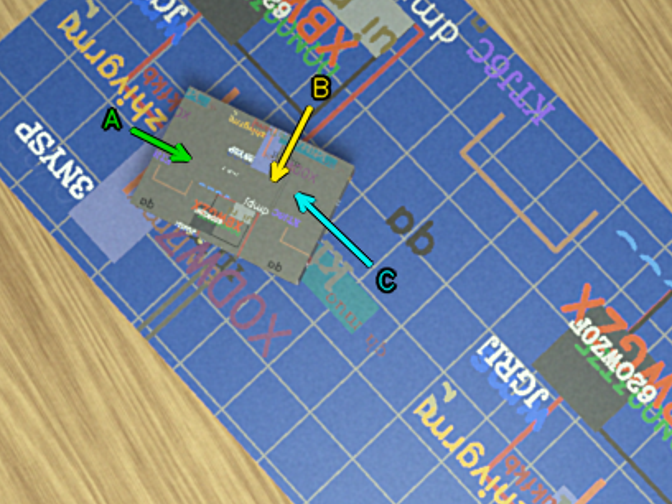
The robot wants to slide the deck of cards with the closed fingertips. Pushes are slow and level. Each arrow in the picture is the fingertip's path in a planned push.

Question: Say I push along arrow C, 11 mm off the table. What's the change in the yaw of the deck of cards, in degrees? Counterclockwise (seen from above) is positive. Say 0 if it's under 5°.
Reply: 14
